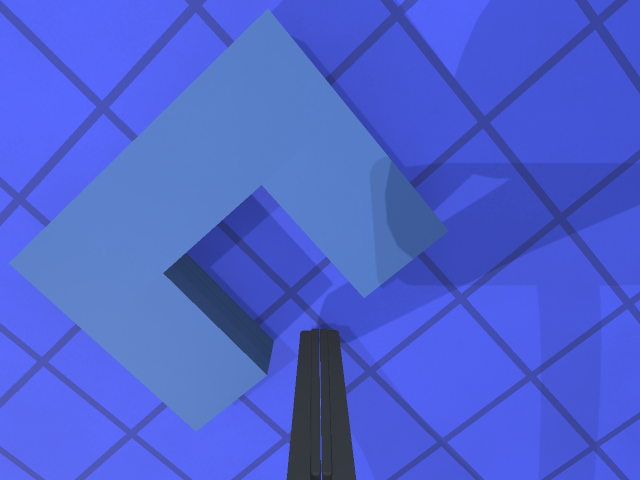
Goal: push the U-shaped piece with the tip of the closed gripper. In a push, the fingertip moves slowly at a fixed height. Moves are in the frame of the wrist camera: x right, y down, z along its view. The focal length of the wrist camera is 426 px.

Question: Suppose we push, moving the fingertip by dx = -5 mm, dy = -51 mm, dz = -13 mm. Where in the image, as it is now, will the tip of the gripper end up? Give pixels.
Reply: (301, 160)

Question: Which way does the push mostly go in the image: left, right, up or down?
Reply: up

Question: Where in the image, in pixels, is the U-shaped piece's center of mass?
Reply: (224, 226)

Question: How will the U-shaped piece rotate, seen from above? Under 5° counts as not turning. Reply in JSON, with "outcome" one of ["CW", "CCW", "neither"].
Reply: {"outcome": "CCW"}
